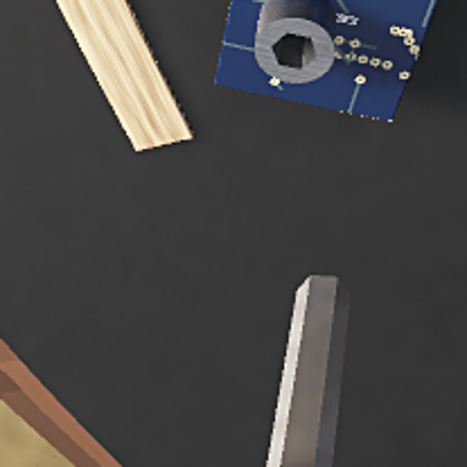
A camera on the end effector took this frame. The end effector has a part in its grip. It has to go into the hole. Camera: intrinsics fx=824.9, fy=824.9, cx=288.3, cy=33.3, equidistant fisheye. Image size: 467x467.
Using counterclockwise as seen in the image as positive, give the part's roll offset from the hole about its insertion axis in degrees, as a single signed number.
14

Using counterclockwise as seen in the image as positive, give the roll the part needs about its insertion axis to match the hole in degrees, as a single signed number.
-14

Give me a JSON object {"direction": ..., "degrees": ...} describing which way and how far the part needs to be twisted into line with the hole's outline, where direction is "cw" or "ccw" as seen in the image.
{"direction": "cw", "degrees": 14}

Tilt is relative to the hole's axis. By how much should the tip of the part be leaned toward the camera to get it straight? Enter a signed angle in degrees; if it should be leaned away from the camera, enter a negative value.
6°

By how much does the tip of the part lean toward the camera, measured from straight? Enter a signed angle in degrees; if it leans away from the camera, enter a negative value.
-6°

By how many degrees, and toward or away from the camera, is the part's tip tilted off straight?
6 degrees, away from the camera.

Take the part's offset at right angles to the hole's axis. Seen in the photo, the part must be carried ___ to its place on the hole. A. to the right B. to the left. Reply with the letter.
B

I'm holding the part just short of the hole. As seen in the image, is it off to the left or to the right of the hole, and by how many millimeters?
To the right, 7.2 mm

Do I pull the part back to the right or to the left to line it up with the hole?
left

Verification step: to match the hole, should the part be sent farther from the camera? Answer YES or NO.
NO

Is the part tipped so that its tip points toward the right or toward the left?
Its tip points toward the right.

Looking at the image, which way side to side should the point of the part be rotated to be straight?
Left

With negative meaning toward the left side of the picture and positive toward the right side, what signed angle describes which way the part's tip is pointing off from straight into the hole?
+4°
